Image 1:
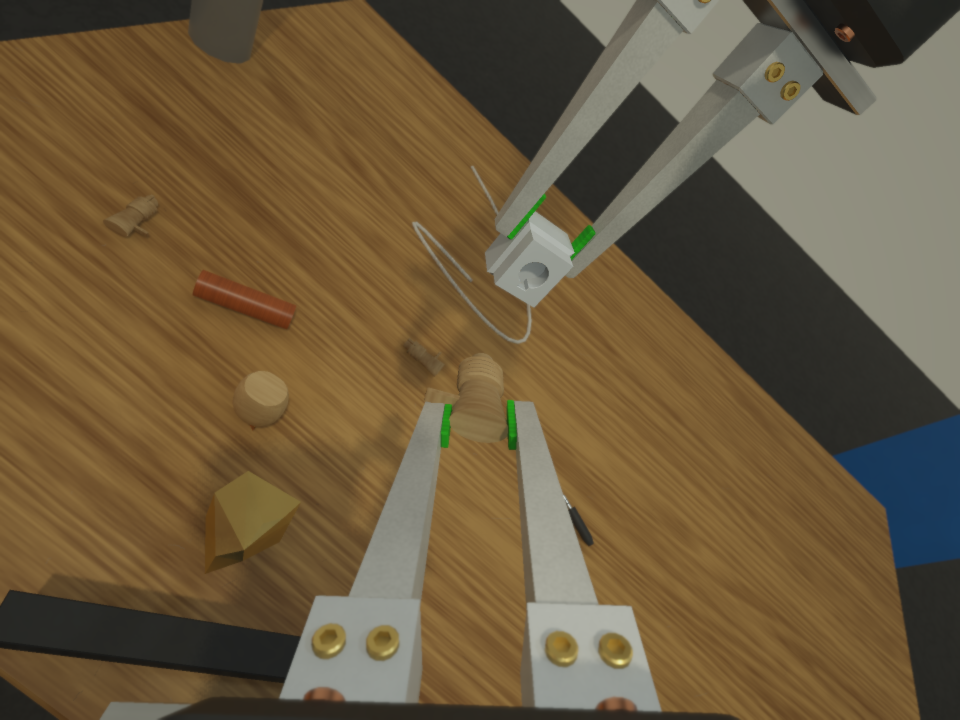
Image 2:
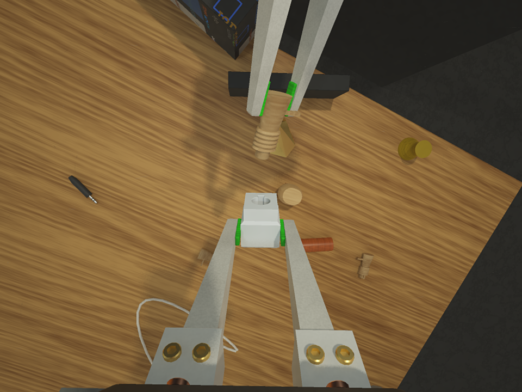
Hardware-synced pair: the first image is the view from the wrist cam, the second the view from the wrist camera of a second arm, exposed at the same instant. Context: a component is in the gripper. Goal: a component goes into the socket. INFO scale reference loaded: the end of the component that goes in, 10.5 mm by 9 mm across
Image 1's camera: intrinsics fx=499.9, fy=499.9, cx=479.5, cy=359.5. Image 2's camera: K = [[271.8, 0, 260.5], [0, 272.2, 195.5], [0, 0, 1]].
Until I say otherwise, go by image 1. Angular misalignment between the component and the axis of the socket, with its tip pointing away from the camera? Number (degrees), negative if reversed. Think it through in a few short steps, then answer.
If it were straight, the component would be seen about 42° from end-on
It's seen about 27° from end-on
Its tail end leans 42 - 27 = 15° towards the camera, so its tip points away from the camera
Answer: +15

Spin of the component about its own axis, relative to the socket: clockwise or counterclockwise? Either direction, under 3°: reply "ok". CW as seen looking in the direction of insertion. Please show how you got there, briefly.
Across its tip, its midline runs from (469, 360) to (492, 367)
Matched to the socket, that would run from (471, 357) to (490, 370)
So it's rolled about 19° counterclockwise
Answer: Counterclockwise

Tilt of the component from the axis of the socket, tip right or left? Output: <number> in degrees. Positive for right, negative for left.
+1

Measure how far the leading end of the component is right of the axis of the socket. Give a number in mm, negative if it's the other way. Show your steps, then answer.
Tip at (481, 363), socket at (533, 275)
Gap along the axis ≈ 15.7 mm
Pushed straight in, it lands at (478, 335)
Its miss has a component of 63.6 px left
Scale that way ≈ 2.76 px/mm
Offset = 63.6 / 2.76 = 23.0 mm
Answer: -23.0

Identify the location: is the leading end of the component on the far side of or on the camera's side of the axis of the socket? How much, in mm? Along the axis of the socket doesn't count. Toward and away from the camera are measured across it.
22.7 mm to the far side

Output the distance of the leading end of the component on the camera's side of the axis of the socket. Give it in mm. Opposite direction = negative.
-22.7
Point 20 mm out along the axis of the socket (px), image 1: (542, 309)
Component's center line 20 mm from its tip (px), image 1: (480, 391)
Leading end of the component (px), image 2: (261, 156)
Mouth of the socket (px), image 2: (260, 200)
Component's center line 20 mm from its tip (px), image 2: (269, 127)
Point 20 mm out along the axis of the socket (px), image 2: (261, 166)
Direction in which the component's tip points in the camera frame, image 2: [-0.23, 0.80, 0.56]
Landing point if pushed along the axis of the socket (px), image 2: (261, 179)

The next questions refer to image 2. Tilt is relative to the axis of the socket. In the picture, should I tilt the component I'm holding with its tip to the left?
No

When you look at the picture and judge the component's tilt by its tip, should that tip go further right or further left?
The tip should go further right.
